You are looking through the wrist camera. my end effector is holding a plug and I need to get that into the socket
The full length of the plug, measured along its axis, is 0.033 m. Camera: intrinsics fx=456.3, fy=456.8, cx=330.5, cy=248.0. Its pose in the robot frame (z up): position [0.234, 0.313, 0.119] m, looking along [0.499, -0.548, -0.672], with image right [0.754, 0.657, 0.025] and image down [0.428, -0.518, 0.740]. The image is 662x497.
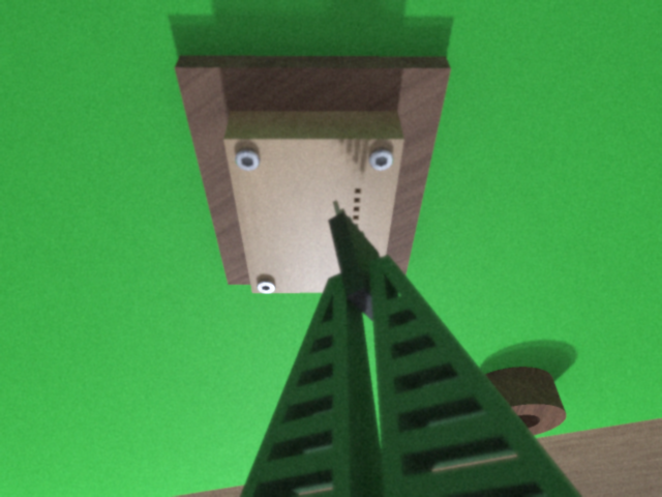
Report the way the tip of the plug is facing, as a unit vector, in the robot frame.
[-0.06, -0.13, -0.99]
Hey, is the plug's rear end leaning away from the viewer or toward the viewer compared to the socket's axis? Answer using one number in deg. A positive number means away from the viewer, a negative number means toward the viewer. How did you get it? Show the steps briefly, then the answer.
If it were straight, the plug would be seen about 44° from end-on
It's seen about 42° from end-on
Its rear end leans 44 - 42 = 2° toward the viewer, so its tip points away from the viewer
Answer: -2
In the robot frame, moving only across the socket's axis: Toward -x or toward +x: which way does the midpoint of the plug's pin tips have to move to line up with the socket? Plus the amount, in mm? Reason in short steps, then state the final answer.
Move to the right ≈ 2.3 mm, along [0.69, 0.73, 0.00]
Move away from the viewer ≈ 6.0 mm, along [0.73, -0.69, 0.00]
x: 2.3 × 0.69 + 6.0 × 0.73 = 6.0 mm
Answer: 6.0 mm +x
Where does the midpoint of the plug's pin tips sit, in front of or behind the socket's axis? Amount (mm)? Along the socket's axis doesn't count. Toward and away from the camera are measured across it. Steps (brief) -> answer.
Tip at (349, 217), socket at (356, 209)
Gap along the axis ≈ 9.6 mm
Pushed straight in, it lands at (347, 194)
Its miss has a component of 15.5 px toward the viewer
Scale that way ≈ 2.57 px/mm
Offset = 15.5 / 2.57 = 6.0 mm
Answer: 6.0 mm in front
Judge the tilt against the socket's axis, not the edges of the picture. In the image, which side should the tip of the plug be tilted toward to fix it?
Right
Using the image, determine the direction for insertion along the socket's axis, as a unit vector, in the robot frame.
[0.00, 0.00, -1.00]
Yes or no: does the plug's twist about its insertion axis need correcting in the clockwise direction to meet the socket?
Yes
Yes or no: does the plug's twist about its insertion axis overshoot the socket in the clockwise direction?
No
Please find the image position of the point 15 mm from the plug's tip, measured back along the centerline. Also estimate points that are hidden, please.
(360, 256)
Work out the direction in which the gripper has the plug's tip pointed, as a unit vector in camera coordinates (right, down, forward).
[-0.16, -0.69, 0.71]
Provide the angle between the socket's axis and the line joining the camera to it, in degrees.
43
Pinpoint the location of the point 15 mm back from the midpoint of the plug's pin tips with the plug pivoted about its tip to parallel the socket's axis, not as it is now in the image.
(352, 259)
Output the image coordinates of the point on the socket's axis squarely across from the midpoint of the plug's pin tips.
(358, 232)
